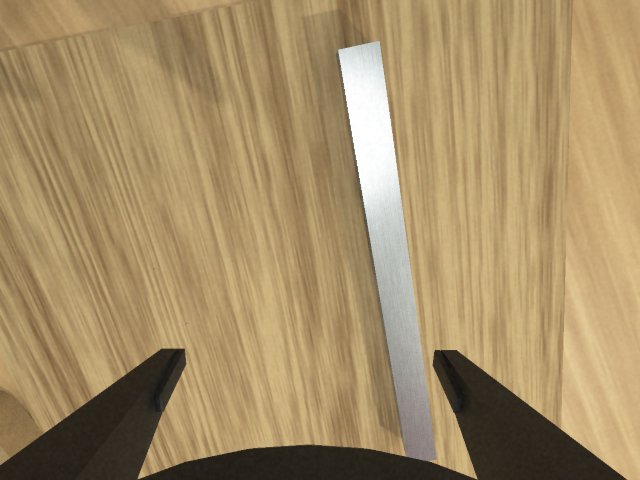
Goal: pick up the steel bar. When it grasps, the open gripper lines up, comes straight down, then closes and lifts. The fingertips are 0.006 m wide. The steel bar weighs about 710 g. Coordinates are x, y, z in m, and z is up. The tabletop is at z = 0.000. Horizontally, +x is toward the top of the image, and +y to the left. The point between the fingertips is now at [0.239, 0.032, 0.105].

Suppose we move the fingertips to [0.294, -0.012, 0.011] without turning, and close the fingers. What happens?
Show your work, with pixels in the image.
Open fingertips: [320, 146] and [479, 149]
Their height above the table: 0.011 m
Way in: clear.
The fingers overlap it by 0.009 m from their tips.
Width at the pads: 0.018 m
Once gripped, the pads press on it about 10° from head-on.
Weight: about 710 g
Center of mass: [392, 283], 0.076 m horizontally from the middle of where it's gripped
That's more twist than the pads can resist.
Answer: It swings in the fingers, since they grip too far from its center of mass.

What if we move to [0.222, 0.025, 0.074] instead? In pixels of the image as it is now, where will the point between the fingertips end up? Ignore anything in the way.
[329, 347]

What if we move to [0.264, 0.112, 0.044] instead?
[127, 226]

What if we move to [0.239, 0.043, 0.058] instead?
[284, 291]

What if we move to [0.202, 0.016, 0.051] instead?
[346, 354]
